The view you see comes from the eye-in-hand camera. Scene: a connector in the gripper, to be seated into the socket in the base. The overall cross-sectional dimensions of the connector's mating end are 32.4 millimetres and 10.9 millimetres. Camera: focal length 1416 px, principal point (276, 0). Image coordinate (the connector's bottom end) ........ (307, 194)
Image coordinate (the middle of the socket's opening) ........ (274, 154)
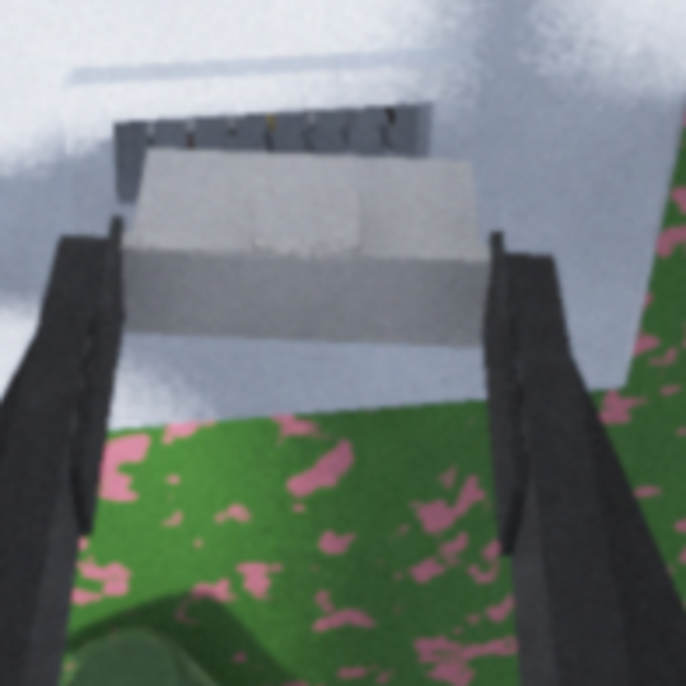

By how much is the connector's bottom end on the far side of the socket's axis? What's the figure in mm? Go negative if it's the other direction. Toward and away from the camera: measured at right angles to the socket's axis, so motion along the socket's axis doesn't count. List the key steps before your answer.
Leading end at (307, 194), socket at (274, 154)
Gap along the axis ≈ 3.6 mm
Pushed straight in, it lands at (303, 171)
Its miss has a component of 21.9 px away from the camera
Scale that way ≈ 7.28 px/mm
Offset = 21.9 / 7.28 = 3.0 mm
Answer: +3.0
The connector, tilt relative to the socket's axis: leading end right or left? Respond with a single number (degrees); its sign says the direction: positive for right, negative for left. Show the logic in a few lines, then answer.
Leading end at (307, 194)
10 mm back along its center line: (305, 262)
If it were straight, that would be at (321, 263)
The difference has a component of 15.6 px left
At about 10.33 px/mm, that's 15.6 / 10.33 = 1.5 mm
Its back end leans asin(1.5 / 10) = 9° that way, so its leading end points right
Answer: +9
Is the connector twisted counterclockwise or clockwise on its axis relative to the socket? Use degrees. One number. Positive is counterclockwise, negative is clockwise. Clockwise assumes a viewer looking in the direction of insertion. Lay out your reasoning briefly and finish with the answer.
Across its leading end, its midline runs from (150, 187) to (465, 200)
Matched to the socket, that would run from (150, 187) to (465, 200)
So it's rolled about 0°
Answer: 0
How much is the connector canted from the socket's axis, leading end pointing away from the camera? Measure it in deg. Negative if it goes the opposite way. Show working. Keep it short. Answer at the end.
If it were straight, the connector would be seen about 43° from end-on
It's seen about 41° from end-on
Its back end leans 43 - 41 = 2° toward the camera, so its leading end points away from the camera
Answer: +2
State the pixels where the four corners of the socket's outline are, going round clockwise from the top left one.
(111, 120), (434, 101), (425, 185), (117, 205)
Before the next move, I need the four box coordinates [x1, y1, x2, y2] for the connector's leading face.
[148, 146, 470, 239]
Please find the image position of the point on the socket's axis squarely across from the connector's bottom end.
(278, 177)
